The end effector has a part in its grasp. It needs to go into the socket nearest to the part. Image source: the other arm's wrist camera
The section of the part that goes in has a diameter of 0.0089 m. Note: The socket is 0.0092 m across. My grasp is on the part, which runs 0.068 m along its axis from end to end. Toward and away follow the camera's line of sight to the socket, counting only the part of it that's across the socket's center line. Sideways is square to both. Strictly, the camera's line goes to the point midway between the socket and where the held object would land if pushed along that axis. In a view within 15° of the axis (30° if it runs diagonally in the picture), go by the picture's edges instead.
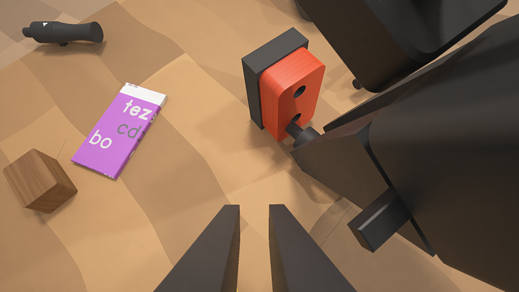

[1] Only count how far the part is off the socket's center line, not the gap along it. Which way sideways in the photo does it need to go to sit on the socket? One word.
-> right

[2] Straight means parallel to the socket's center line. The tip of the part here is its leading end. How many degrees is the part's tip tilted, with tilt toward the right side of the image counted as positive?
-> -6°

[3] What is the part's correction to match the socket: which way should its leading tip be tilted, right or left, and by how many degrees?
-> Right, 6 degrees

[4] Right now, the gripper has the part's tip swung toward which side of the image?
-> Left
